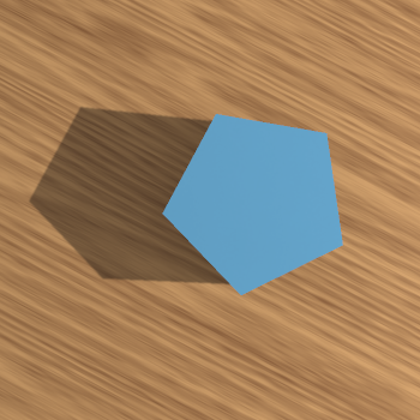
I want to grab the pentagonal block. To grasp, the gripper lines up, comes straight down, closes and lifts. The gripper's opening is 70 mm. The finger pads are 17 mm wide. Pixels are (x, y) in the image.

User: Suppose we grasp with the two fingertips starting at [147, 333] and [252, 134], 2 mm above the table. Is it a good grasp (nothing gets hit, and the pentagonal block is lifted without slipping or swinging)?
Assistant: No.
